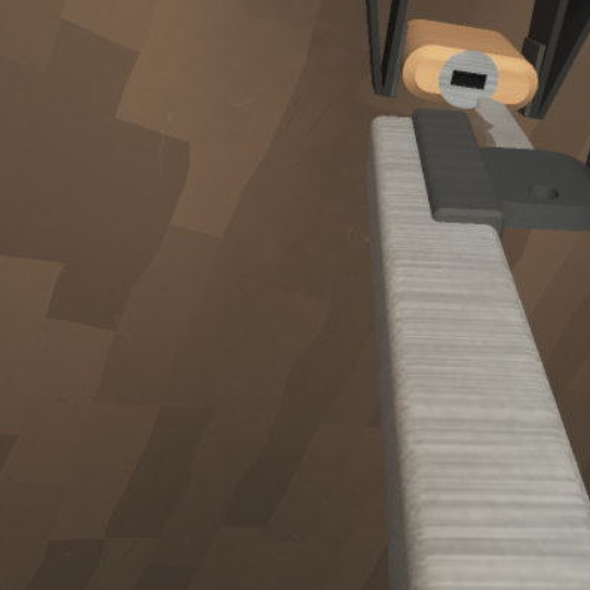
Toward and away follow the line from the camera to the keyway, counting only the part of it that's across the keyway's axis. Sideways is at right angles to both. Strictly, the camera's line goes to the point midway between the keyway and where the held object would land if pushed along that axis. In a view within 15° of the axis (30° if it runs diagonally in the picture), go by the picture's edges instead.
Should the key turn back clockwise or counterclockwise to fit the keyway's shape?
clockwise
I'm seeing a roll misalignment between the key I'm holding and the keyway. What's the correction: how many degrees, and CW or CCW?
5.0° CW
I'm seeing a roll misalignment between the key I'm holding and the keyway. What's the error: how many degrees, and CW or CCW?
5.0° CCW
